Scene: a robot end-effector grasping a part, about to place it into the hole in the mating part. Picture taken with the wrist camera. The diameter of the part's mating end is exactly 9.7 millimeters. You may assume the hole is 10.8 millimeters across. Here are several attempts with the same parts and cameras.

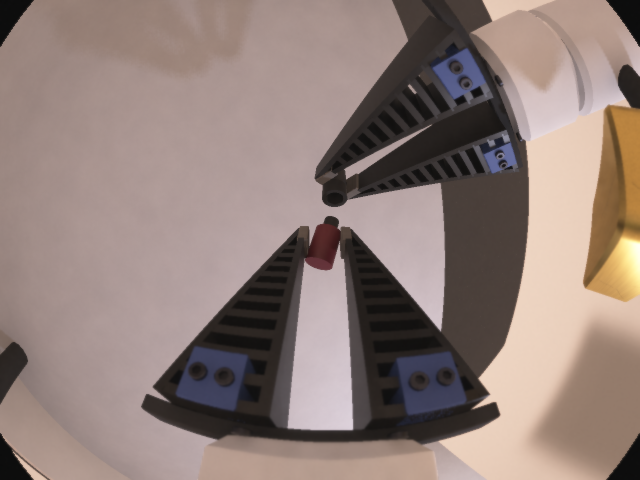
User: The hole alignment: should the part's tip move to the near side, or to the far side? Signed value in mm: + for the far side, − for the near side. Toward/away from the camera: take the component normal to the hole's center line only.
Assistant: -10.7
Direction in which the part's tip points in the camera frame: [0.27, -0.84, 0.46]
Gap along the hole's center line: 9.0 mm

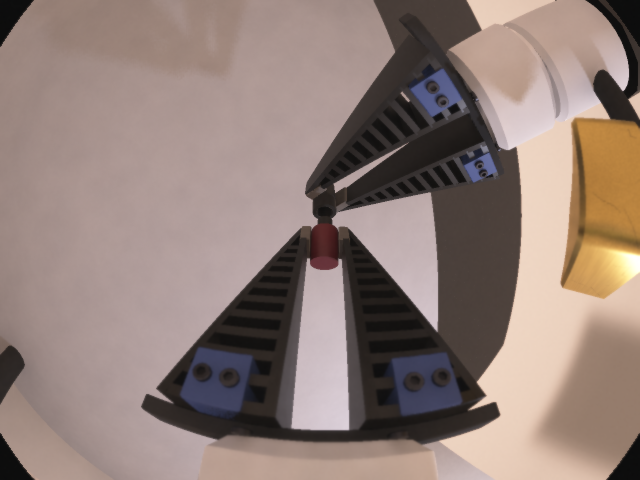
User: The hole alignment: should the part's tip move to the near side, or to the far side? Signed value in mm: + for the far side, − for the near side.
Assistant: 0.1
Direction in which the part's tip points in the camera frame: [0.03, -0.83, 0.56]
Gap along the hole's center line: 7.1 mm

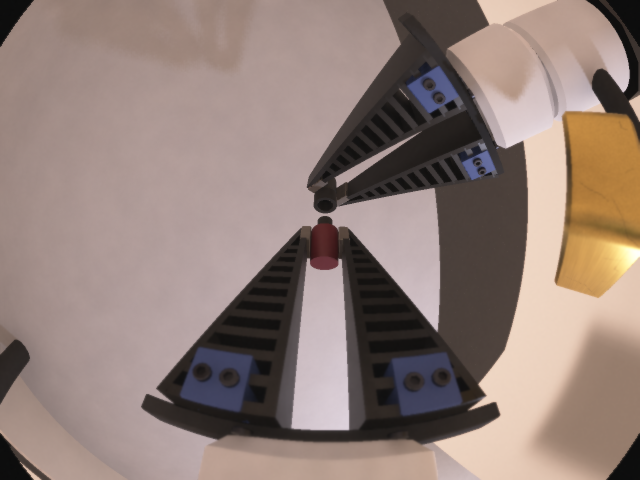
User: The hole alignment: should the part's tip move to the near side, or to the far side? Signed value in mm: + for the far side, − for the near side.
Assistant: 0.0
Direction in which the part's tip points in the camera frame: [0.03, -0.83, 0.56]
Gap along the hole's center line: 13.1 mm

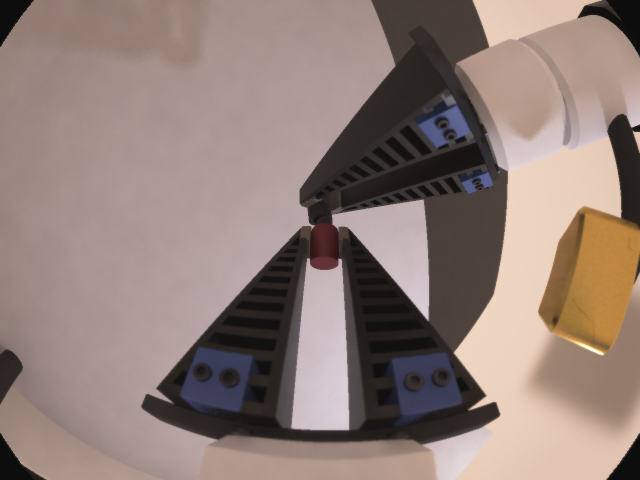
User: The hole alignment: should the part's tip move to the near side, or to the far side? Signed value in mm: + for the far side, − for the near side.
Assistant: 5.0
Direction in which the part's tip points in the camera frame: [0.03, -0.83, 0.56]
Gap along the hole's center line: 3.2 mm

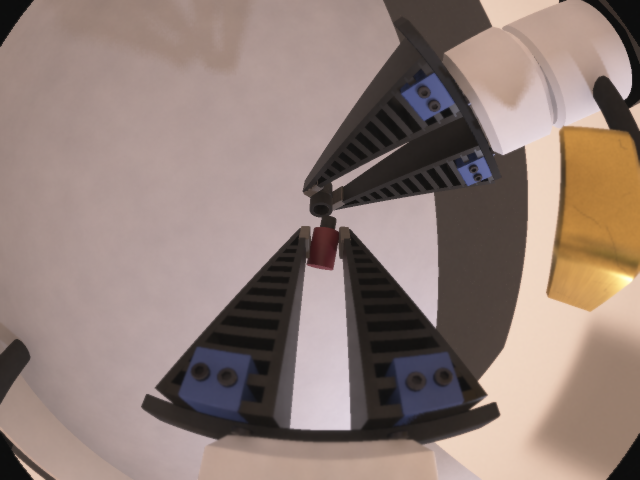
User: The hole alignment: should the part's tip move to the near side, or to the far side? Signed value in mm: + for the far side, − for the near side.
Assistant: 6.7
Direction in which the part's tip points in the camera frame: [0.19, -0.95, 0.23]
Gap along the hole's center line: 12.3 mm
